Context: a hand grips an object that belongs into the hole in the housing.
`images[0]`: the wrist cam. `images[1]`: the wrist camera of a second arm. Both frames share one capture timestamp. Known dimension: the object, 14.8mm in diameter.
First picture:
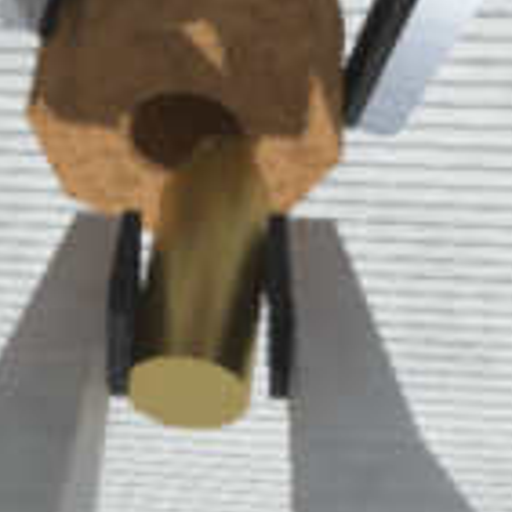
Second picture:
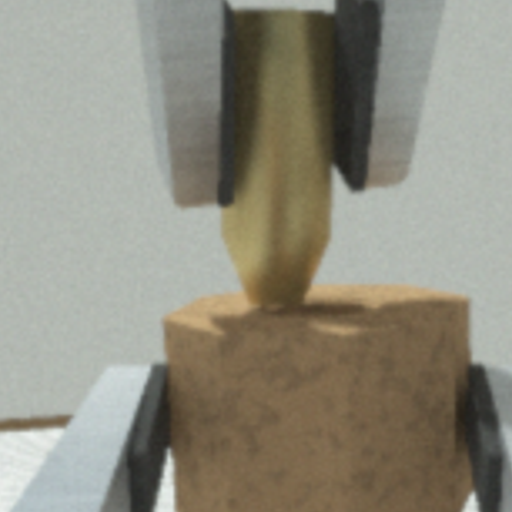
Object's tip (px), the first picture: (225, 154)
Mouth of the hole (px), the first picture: (184, 137)
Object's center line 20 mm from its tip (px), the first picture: (206, 272)
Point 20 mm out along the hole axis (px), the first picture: (171, 255)
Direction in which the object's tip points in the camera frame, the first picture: [0.13, -0.75, 0.65]
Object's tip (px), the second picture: (275, 302)
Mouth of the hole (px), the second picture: (319, 306)
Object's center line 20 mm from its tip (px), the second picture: (277, 152)
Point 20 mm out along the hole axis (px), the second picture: (313, 157)
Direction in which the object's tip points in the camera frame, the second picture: [-0.02, 0.98, 0.17]
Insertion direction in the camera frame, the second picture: [0.04, 0.98, 0.19]
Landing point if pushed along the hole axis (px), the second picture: (276, 307)
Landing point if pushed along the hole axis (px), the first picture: (226, 150)

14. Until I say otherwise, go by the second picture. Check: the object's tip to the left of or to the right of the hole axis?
Left

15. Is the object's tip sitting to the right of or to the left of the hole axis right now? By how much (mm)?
Left, 5.9 mm

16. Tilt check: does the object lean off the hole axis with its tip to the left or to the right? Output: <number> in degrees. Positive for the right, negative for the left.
-3.3

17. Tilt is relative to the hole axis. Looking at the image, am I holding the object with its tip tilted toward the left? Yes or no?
Yes
